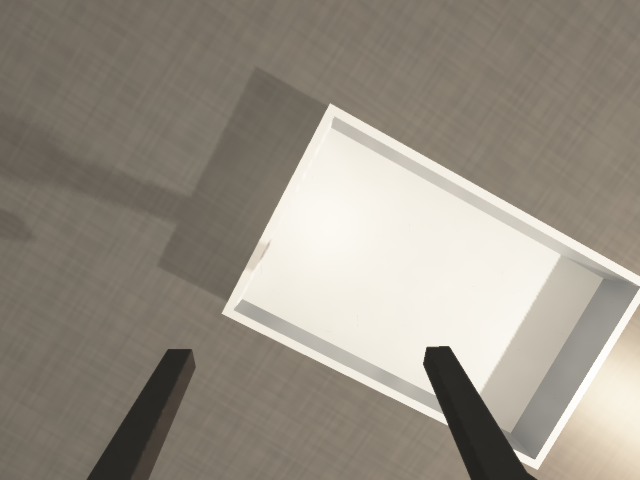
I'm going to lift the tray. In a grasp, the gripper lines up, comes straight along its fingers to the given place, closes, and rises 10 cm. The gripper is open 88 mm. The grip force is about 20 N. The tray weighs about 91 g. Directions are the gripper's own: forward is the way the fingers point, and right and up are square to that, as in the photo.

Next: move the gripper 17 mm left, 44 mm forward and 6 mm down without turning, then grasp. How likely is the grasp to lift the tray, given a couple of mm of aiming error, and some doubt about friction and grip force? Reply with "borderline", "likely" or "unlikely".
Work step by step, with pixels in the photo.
Open fingertips: (192, 302) and (362, 301)
Their height above the table: 8 mm
Way in: clear.
The fingers overlap it by 17 mm from their tips.
Width at the pads: 25 mm
Once gripped, the pads press on it about 20° from head-on.
Weight: about 91 g
Center of mass: (427, 289)
The pads can hold that.
Answer: likely

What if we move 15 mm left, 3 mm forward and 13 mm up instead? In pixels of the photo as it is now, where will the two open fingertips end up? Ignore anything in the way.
(149, 325) and (387, 323)

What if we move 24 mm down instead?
(203, 402) and (415, 399)

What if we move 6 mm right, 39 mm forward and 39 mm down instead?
(240, 356) and (400, 354)
